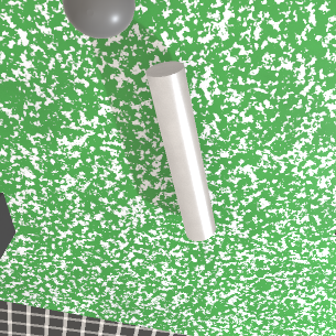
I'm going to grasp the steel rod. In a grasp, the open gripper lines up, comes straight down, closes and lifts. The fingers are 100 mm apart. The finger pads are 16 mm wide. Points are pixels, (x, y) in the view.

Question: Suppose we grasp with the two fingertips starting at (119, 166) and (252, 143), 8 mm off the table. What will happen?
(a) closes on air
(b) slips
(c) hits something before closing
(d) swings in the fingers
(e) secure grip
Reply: e
